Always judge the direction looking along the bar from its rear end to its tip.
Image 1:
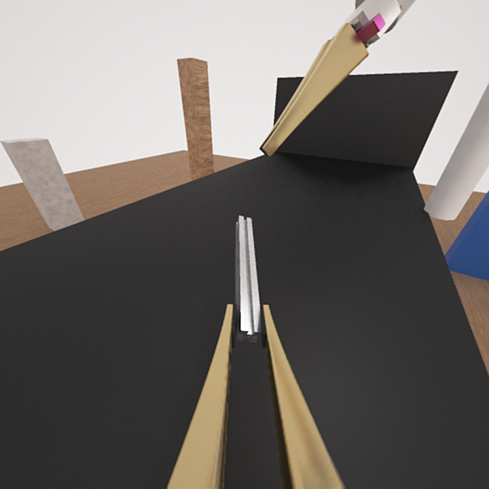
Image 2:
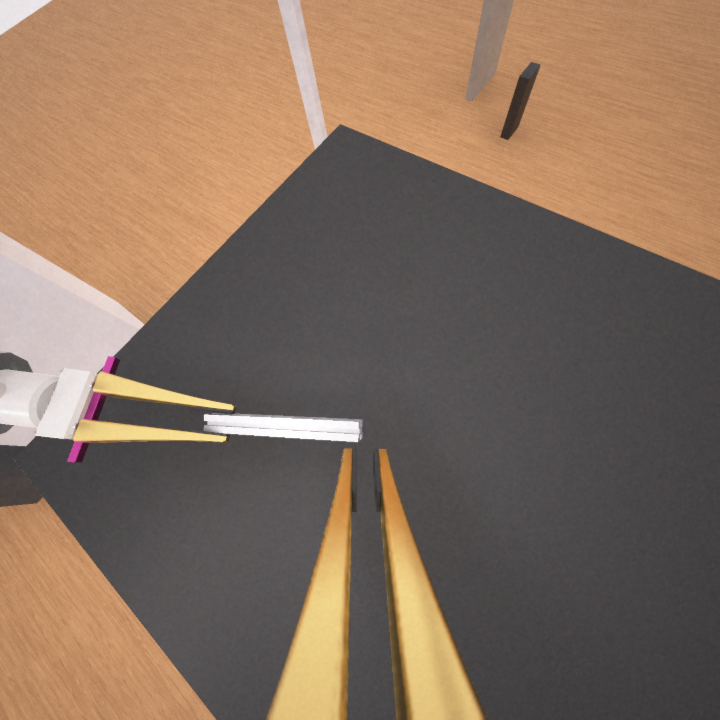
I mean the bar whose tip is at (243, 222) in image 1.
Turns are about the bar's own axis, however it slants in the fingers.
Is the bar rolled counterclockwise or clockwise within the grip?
Clockwise
